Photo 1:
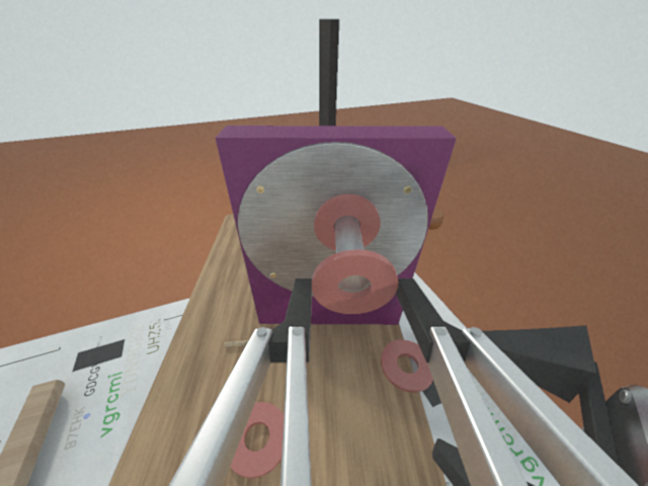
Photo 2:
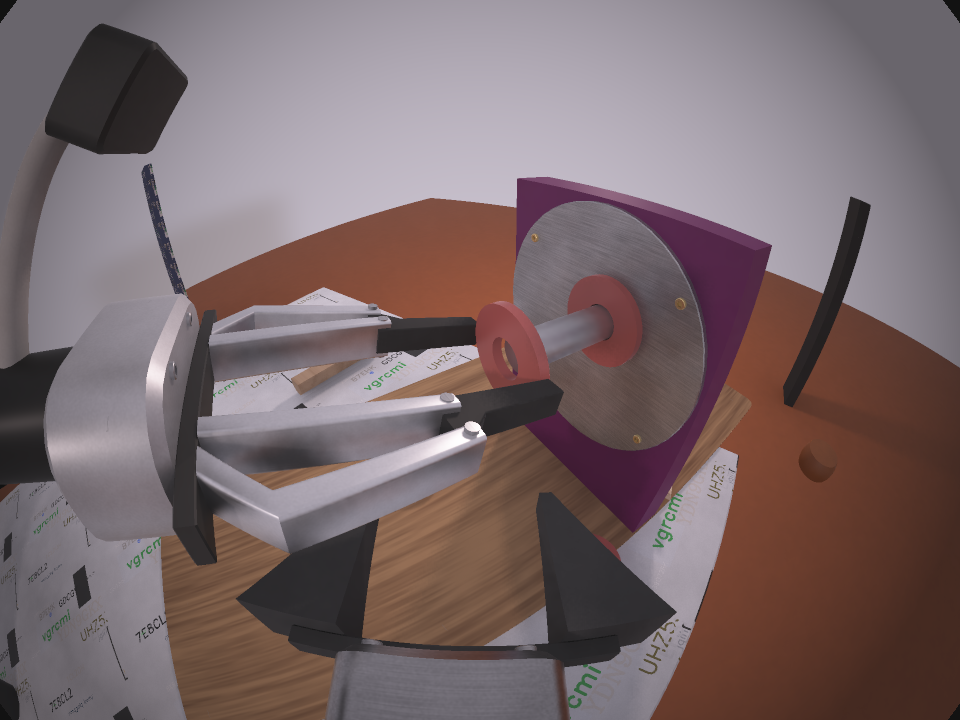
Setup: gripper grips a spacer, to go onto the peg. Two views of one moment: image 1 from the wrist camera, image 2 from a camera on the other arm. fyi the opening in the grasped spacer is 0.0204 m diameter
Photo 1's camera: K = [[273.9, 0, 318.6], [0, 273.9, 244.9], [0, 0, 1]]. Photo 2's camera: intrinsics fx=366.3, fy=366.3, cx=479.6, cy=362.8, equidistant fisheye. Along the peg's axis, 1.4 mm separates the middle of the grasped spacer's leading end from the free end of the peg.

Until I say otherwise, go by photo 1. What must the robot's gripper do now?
It's lined up and straight, so slide it straight on.
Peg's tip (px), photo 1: (353, 279)
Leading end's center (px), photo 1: (353, 281)
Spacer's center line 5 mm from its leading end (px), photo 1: (354, 287)
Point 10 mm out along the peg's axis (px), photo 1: (355, 292)
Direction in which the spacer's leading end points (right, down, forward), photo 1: [0.01, -0.63, 0.77]
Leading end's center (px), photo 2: (513, 355)
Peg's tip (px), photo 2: (516, 354)
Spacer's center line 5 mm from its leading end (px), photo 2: (504, 359)
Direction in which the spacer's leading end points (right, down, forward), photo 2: [0.85, -0.32, 0.41]
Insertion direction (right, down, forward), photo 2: [0.85, -0.32, 0.41]
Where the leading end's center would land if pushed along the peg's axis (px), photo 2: (516, 354)
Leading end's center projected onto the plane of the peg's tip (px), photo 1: (353, 279)

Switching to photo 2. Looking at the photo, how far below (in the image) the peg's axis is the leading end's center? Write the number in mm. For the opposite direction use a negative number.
0.0
